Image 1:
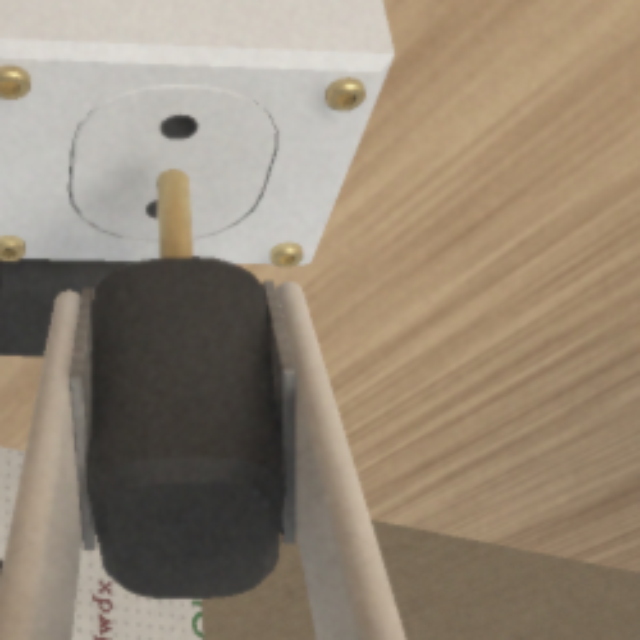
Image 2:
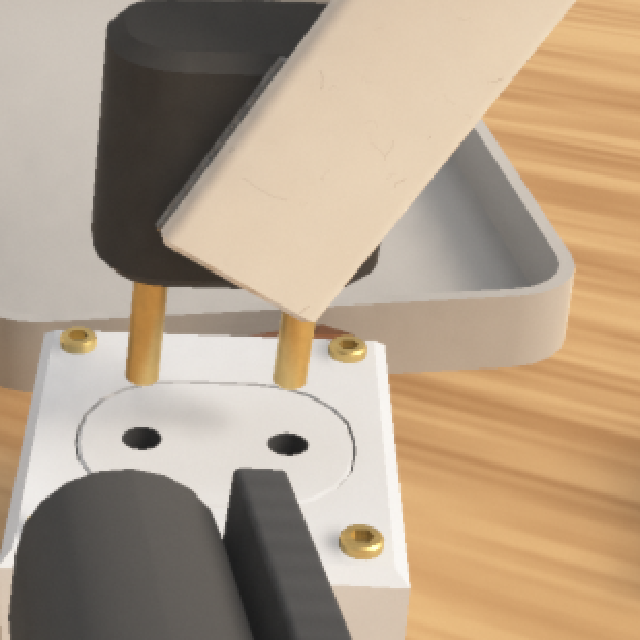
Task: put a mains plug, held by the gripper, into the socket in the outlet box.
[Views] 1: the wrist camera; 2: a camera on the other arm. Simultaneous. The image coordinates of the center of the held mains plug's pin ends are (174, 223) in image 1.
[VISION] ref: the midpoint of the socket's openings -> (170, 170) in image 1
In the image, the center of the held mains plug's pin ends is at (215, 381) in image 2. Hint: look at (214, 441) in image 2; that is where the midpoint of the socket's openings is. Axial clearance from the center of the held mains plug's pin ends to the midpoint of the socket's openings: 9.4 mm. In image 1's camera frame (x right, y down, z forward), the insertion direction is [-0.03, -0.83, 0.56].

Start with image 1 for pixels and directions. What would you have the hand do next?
Swing the mains plug's tail end 5° away from the camera, pivoting on its tip. Roll it 9° clockwise, as seen from its tail end. Then guide it straight in.
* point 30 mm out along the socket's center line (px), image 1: (183, 352)
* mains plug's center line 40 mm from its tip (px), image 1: (186, 482)
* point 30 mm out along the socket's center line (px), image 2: (220, 239)
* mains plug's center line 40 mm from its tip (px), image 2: (250, 91)
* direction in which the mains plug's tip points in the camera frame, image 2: [-0.03, 0.86, 0.50]
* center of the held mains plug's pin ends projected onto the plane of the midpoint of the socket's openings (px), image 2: (213, 441)
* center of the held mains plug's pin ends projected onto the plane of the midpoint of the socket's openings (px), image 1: (171, 170)
